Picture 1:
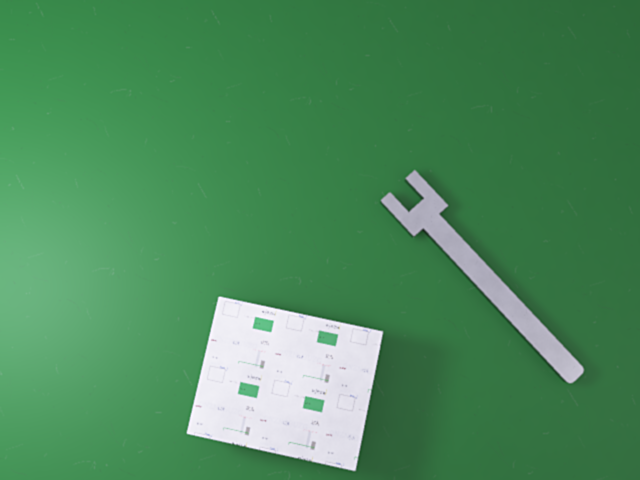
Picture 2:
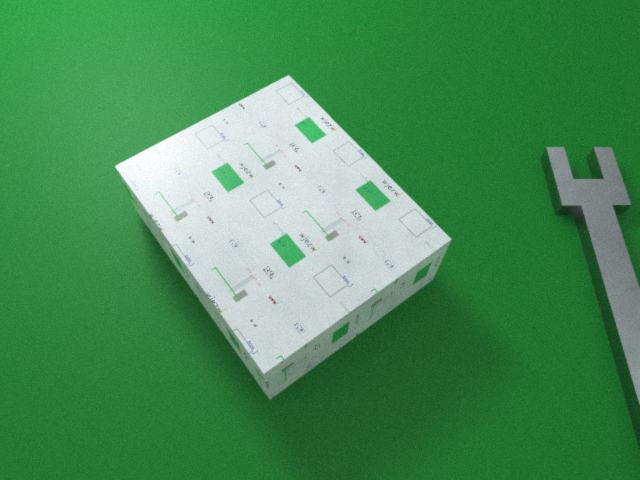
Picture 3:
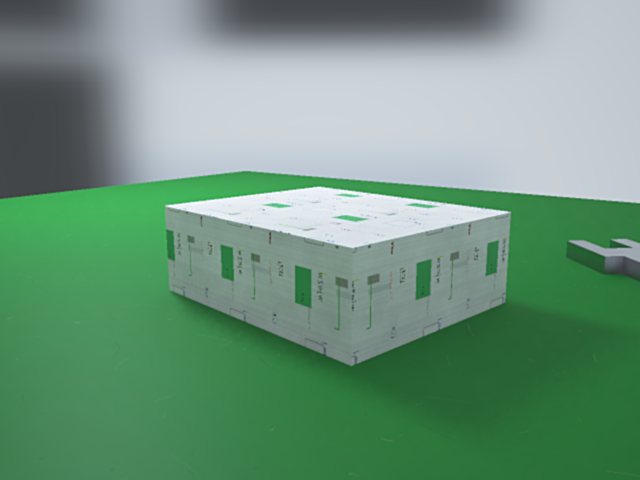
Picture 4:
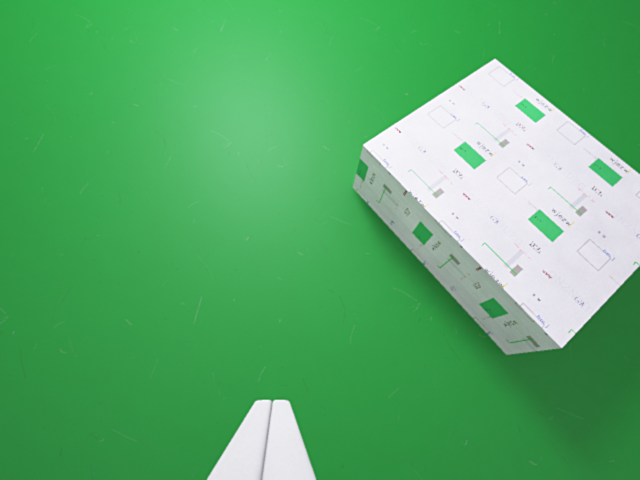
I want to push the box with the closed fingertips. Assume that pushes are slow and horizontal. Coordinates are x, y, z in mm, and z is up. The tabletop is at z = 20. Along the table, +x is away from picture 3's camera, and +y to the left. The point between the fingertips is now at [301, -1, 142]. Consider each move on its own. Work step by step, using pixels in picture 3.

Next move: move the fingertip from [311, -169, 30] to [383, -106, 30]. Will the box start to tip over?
Center of mass: [331, 253]
Path: [410, 370] to [271, 312]
The push is 10 mm up, and the edge of the base is 95 mm past the center of mass.
Tipping takes table friction over about 9.5, and most tables have less.
Answer: No

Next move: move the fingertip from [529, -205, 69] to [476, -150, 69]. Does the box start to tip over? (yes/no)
Center of mass: [331, 253]
Path: [416, 198] to [346, 210]
The push is 49 mm up, and the edge of the base is 68 mm past the center of mass.
Tipping takes table friction over about 1.4, and most tables have less.
Answer: no

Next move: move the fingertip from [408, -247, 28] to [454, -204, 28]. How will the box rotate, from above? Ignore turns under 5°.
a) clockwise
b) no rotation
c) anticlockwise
Center of mass: [331, 253]
Path: [522, 300] to [431, 278]
Looking along the push, its line passes 54 mm right of the center of mass.
Pushing on the right turns it counterclockwise.
Answer: c

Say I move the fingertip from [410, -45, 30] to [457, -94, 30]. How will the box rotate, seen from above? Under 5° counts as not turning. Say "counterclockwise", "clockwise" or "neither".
Center of mass: [331, 253]
Path: [167, 297] to [261, 274]
Looking along the push, its line passes 40 mm left of the center of mass.
Pushing on the left turns it clockwise.
Answer: clockwise
